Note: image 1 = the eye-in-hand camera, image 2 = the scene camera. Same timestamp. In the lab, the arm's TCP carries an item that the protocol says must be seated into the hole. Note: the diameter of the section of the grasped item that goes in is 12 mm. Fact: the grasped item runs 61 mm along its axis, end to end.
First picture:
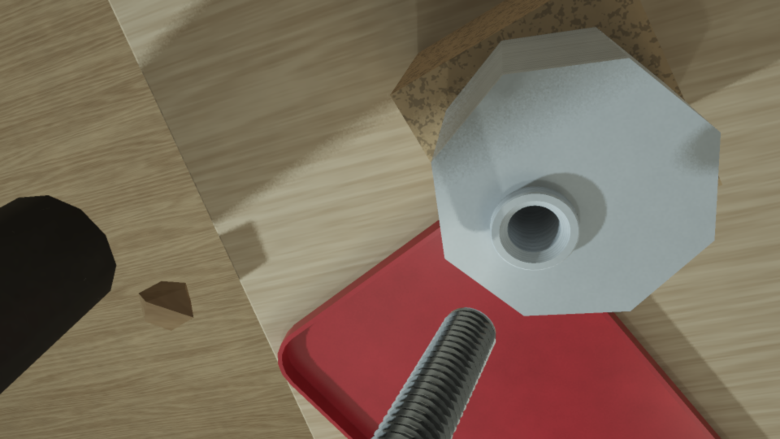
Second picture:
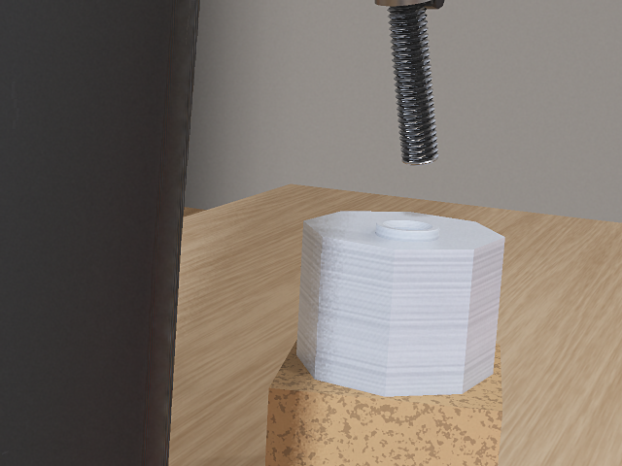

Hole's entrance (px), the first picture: (534, 232)
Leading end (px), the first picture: (470, 329)
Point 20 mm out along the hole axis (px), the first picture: (539, 274)
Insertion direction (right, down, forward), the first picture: [0.17, -0.42, 0.89]
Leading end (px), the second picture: (420, 159)
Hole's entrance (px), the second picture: (407, 225)
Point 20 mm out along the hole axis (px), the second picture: (411, 165)
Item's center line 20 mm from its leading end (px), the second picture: (414, 98)
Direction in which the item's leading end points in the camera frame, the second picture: [0.12, 0.92, 0.37]
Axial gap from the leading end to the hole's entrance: 24.6 mm
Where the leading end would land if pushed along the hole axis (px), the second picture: (414, 236)
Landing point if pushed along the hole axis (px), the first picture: (474, 273)
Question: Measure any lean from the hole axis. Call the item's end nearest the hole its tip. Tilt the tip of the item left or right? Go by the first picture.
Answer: Left
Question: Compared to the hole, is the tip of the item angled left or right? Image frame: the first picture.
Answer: Right.
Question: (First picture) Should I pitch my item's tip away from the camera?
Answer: No.
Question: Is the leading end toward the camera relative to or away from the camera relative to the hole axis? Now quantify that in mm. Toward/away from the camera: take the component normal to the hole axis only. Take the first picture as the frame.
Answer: 11.2 mm away
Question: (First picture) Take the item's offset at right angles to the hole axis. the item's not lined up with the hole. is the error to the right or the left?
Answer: to the left
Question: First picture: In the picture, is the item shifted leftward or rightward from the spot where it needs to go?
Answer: It's shifted leftward.
